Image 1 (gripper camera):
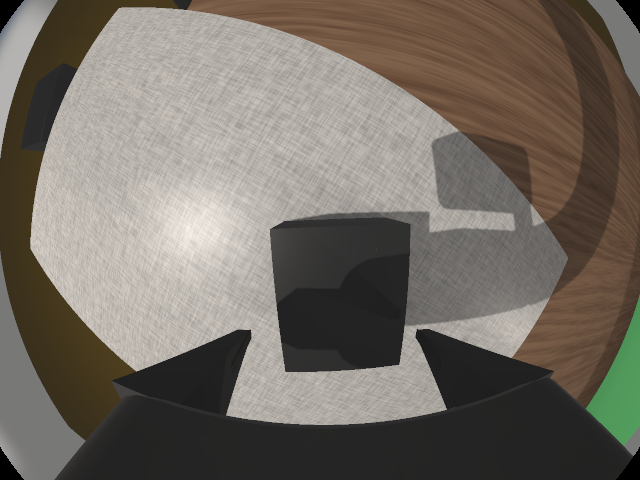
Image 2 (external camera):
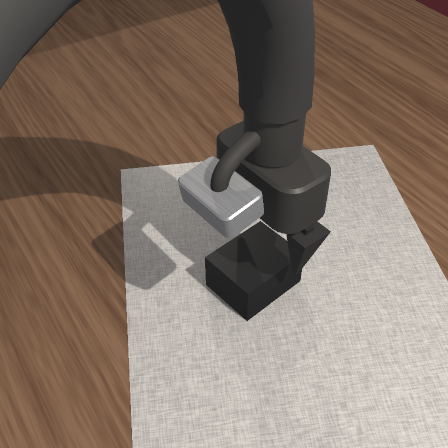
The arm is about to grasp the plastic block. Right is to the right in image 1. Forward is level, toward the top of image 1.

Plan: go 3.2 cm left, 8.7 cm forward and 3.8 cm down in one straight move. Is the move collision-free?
No.
